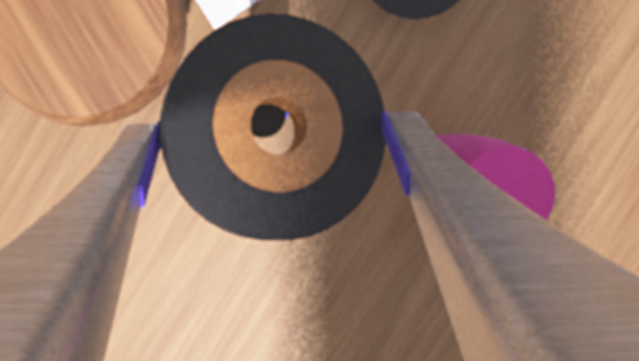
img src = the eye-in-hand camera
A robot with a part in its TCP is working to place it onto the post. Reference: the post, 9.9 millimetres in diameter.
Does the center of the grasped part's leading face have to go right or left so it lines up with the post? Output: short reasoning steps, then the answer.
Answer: Leading end at [267, 131], post at [263, 115]
Gap along the axis ≈ 8.2 mm
Pushed straight on, it lands at [267, 127]
Its miss has a component of 4.8 px right
Scale that way ≈ 4.65 px/mm
Offset = 4.8 / 4.65 = 1.0 mm
=> Left
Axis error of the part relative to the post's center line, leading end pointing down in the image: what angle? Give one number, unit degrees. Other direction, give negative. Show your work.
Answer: Leading end at [267, 131]
10 mm back along its center line: [279, 124]
If it were straight, that would be at [267, 135]
The difference has a component of 10.2 px up in the image
At about 5.17 px/mm, that's 10.2 / 5.17 = 2.0 mm
Its rear end leans asin(2.0 / 10) = 12° that way, so its leading end points down in the image
=> +12
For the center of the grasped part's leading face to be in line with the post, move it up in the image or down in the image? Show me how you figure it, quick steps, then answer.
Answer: Leading end at [267, 131], post at [263, 115]
Gap along the axis ≈ 8.2 mm
Pushed straight on, it lands at [267, 127]
Its miss has a component of 12.8 px down in the image
Scale that way ≈ 4.64 px/mm
Offset = 12.8 / 4.64 = 2.8 mm
=> Up
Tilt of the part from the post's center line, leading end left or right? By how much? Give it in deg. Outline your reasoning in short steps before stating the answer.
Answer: Leading end at [267, 131]
10 mm back along its center line: [279, 124]
If it were straight, that would be at [267, 135]
The difference has a component of 12.3 px right
At about 5.19 px/mm, that's 12.3 / 5.19 = 2.4 mm
Its rear end leans asin(2.4 / 10) = 14° that way, so its leading end points left
=> Left, 14 deg
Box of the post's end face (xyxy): [240, 92, 285, 137]
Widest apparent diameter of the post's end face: 46 px
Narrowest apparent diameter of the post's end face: 45 px
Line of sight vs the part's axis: 15 deg
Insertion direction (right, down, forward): [-0.01, -0.07, 1.00]
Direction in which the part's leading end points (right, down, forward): [-0.24, 0.13, 0.96]
